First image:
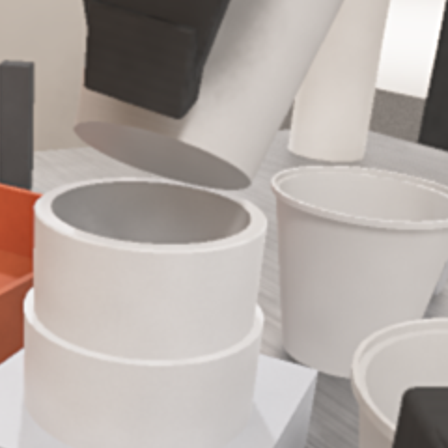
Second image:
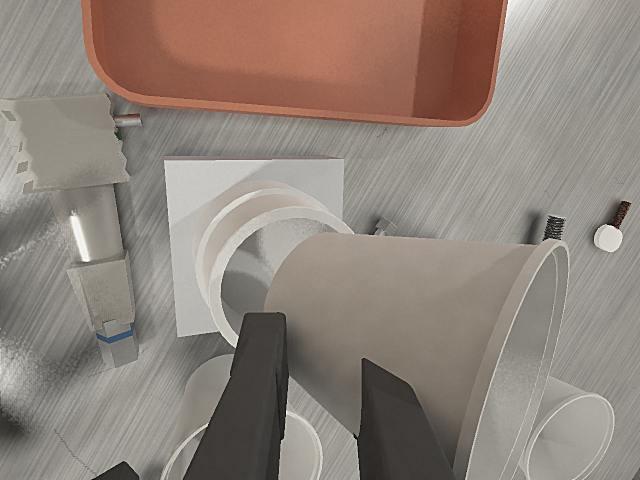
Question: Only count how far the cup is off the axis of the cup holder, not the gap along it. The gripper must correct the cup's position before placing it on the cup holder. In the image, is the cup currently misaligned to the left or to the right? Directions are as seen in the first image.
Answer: To the right

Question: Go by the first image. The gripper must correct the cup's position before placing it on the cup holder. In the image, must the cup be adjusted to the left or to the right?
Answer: To the left

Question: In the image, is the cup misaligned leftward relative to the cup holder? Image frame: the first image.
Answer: No

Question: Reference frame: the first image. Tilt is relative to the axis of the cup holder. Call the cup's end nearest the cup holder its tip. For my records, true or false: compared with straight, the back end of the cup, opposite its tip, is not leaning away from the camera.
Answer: False

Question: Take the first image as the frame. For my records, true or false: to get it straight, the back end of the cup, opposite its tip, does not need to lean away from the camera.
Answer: True

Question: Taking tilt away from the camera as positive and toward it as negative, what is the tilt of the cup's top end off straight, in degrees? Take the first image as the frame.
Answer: +27°

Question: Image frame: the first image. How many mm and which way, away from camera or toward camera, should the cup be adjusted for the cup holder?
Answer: 3 mm toward the camera.

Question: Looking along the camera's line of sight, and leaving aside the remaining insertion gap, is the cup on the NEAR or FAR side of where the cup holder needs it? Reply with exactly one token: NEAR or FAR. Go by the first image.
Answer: FAR

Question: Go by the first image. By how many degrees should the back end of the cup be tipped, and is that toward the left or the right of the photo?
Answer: 14°, toward the left.

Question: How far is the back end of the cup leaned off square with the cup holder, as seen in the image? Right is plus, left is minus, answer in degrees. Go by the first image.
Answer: 14°
